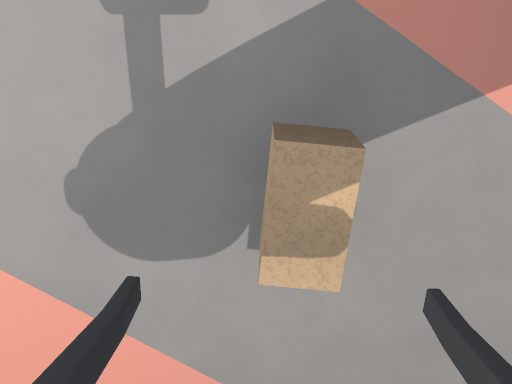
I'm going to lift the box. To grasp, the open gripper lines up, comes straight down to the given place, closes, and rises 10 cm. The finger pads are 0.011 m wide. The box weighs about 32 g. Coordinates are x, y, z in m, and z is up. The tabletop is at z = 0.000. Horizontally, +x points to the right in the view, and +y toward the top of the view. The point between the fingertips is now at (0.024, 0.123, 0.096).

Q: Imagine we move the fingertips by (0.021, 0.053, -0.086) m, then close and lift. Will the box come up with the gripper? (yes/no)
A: no

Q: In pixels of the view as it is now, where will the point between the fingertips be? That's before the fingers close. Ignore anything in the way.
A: (319, 111)

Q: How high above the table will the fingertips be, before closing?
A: 0.010 m

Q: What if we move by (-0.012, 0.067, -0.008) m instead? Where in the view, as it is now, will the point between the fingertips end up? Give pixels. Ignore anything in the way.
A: (248, 108)

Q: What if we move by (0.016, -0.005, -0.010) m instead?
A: (321, 291)
